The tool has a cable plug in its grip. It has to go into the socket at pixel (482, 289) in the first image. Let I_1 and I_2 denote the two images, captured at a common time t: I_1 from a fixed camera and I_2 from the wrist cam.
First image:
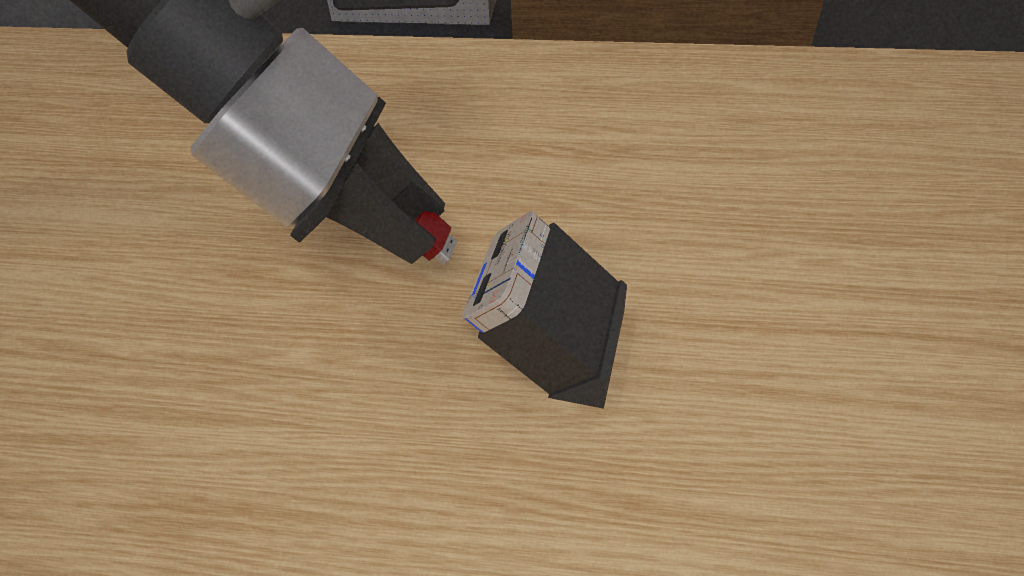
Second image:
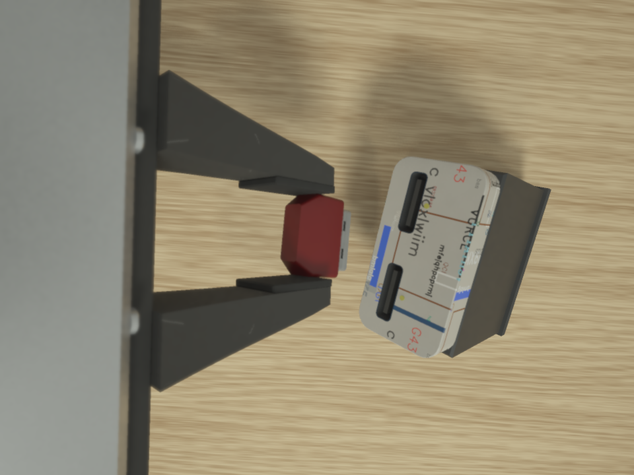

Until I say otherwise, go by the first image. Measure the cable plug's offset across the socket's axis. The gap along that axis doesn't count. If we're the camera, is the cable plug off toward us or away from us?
away from us
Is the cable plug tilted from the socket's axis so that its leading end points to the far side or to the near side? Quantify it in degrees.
5° to the near side
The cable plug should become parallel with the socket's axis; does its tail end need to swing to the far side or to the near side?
Near side
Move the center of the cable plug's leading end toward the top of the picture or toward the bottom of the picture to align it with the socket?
Down
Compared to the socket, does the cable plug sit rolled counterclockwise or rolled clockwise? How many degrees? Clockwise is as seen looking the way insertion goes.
14° counterclockwise
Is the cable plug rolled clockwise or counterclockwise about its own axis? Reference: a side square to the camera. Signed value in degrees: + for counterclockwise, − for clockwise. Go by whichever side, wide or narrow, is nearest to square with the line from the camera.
-31
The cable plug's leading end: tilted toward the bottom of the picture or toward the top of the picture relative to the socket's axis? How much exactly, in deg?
2° down
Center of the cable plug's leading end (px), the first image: [450, 252]
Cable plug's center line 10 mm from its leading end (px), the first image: [437, 241]
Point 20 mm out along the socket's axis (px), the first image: [455, 267]
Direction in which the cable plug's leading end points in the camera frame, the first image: [0.71, 0.64, 0.30]
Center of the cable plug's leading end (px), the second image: [342, 240]
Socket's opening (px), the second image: [389, 292]
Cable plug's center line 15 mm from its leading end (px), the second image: [314, 236]
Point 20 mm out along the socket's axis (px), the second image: [359, 297]
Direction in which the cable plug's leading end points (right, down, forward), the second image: [0.68, 0.10, 0.72]
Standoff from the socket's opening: 21.0 mm
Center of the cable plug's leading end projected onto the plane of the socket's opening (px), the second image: [374, 241]
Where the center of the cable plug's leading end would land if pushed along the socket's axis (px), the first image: [477, 275]
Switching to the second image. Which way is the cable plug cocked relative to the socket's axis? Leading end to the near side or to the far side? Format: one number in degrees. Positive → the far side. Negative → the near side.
0
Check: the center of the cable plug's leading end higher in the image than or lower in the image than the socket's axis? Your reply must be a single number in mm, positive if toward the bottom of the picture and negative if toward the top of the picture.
-21.0
